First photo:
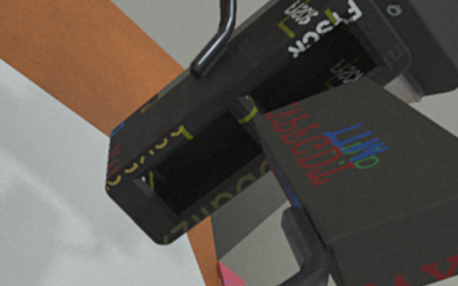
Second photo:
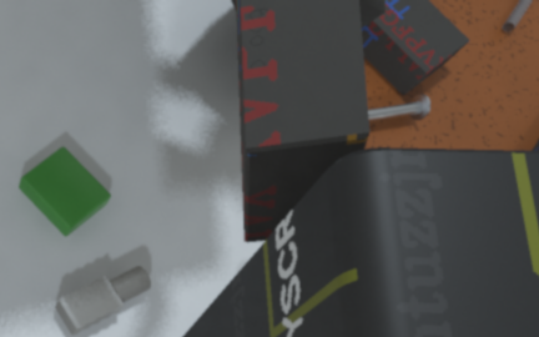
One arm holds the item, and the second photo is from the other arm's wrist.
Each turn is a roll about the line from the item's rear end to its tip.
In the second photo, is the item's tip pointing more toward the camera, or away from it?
toward
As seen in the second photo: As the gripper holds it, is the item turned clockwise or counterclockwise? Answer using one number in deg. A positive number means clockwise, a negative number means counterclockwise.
24
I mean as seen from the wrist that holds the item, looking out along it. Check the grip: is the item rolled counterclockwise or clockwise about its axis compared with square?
counterclockwise
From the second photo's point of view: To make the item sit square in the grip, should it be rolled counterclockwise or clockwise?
counterclockwise
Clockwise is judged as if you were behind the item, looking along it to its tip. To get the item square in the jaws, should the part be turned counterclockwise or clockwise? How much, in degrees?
24° clockwise
